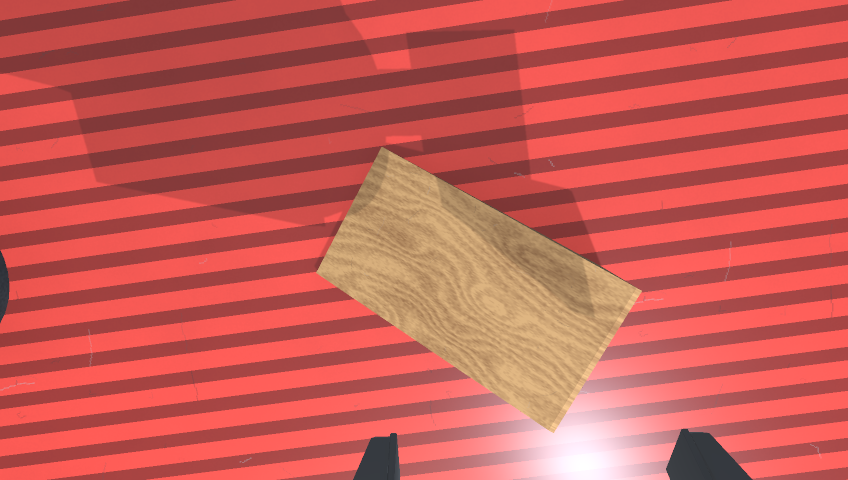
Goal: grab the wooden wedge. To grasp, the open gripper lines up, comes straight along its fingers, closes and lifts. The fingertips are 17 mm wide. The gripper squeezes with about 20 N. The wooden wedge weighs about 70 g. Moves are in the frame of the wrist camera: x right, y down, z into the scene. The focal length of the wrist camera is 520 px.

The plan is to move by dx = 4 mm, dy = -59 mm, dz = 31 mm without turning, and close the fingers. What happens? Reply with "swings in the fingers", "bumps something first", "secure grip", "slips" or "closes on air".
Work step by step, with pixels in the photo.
Open fingertips: (416, 225) and (638, 220)
Their height above the table: 40 mm
Way in: clear.
Between the pads: nothing. They close 7 mm to the side of it.
Answer: closes on air

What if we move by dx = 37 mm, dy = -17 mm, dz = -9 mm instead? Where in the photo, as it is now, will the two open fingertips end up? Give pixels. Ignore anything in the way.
(552, 397) and (846, 392)

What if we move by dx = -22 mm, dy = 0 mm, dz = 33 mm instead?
(334, 410) and (553, 406)

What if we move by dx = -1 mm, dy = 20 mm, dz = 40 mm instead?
(400, 464) and (610, 461)

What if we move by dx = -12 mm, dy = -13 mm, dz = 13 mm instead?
(358, 387) and (607, 383)

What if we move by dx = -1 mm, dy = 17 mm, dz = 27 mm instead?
(399, 473) and (626, 470)
